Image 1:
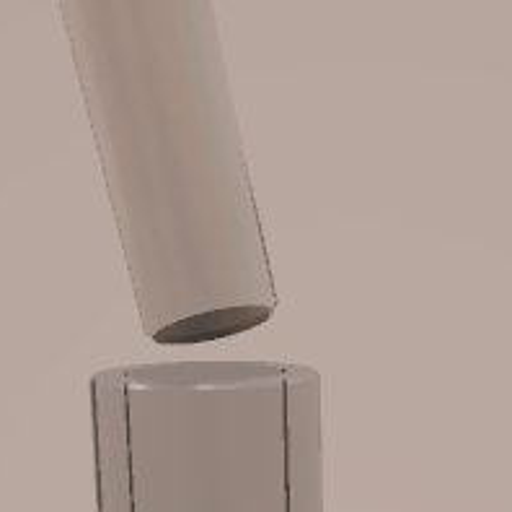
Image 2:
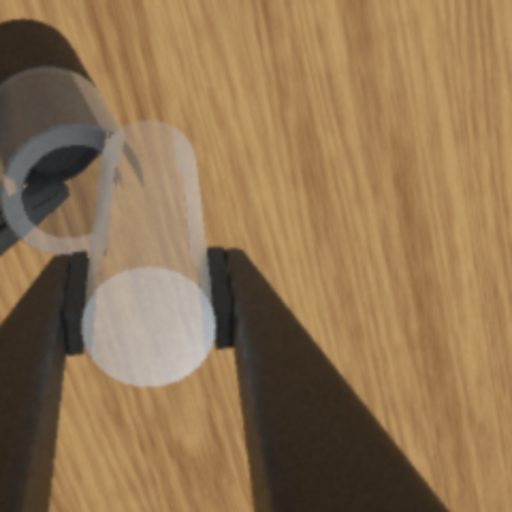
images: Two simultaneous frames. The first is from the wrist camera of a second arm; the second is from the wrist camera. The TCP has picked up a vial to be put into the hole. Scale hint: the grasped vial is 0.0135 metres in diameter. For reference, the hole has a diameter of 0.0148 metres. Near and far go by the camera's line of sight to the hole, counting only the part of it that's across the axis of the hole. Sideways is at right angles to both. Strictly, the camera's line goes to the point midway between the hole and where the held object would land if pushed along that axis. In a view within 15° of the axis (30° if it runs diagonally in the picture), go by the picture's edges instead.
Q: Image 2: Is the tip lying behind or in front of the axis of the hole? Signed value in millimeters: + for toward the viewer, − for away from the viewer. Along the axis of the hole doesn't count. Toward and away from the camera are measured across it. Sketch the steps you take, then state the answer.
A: Image 2: tip at x=148, y=163, hole at x=73, y=192
Image 1: tip at x=213, y=324, hole at x=205, y=372
Let g be the gap along the axis, d the offset away from image 2's camera, and s the offset to the right in image 2
s ≈ 11.4 mm
In image 2 it looks 0.4 mm out along the axis: 0.45 g + 0.89 d - 0.06 s = 0.4
In image 1 it looks 4.6 mm out along the axis: 0.99 g - 0.01 d + 0.1 s = 4.6
Solving: g = 3.5 mm, d = -0.5 mm
Answer: 0.5

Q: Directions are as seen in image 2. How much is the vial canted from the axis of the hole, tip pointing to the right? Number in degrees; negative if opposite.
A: 10

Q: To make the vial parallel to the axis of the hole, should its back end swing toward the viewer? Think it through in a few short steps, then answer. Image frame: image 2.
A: Tip at x=148, y=163
50 mm back along its center line: x=148, y=317
If it were straight, that would be at x=258, y=348
The difference has a component of 68.9 px toward the viewer
At about 7.75 px/mm, that's 68.9 / 7.75 = 8.9 mm
Its back end leans asin(8.9 / 50) = 10° that way, so its tip points away from the viewer
Answer: No

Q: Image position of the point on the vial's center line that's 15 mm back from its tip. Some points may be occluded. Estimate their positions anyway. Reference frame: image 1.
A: x=175, y=168

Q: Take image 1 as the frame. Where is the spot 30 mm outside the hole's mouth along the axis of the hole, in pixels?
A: x=191, y=17

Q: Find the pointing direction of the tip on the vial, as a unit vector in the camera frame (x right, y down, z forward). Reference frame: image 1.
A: [0.19, 0.88, 0.43]

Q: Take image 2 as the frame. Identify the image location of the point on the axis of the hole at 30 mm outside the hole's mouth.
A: x=117, y=294

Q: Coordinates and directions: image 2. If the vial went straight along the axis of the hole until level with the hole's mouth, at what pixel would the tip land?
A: x=142, y=154

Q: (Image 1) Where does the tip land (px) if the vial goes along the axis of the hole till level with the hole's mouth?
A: x=214, y=359
